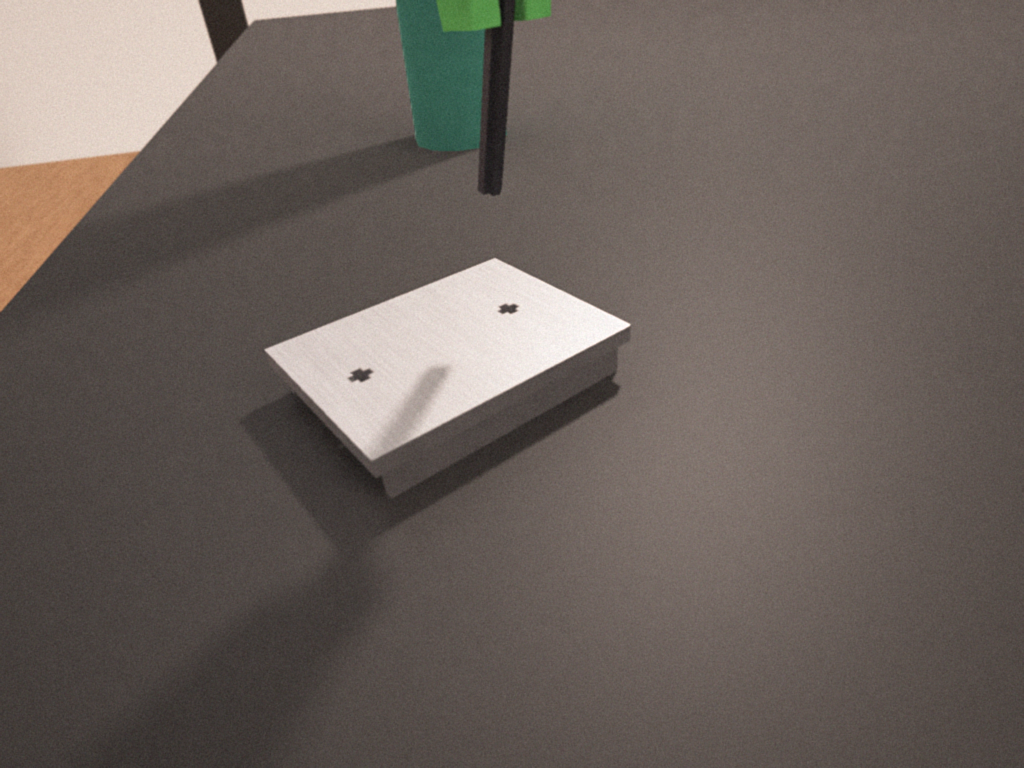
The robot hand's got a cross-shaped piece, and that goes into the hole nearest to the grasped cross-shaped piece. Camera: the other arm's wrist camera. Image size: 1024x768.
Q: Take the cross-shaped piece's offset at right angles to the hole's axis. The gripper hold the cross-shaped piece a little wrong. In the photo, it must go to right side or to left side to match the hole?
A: Right side
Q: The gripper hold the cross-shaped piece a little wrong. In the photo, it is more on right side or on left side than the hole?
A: Left side
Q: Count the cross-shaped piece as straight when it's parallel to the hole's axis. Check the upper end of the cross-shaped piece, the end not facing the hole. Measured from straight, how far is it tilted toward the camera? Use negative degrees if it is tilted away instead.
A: 9°
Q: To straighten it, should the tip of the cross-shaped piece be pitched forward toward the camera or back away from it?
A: The tip should be pitched forward toward the camera.
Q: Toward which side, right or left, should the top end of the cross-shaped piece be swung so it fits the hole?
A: left
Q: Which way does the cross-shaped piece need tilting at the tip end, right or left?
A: Right
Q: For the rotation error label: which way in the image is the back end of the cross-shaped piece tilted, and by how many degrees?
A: Right, 8°
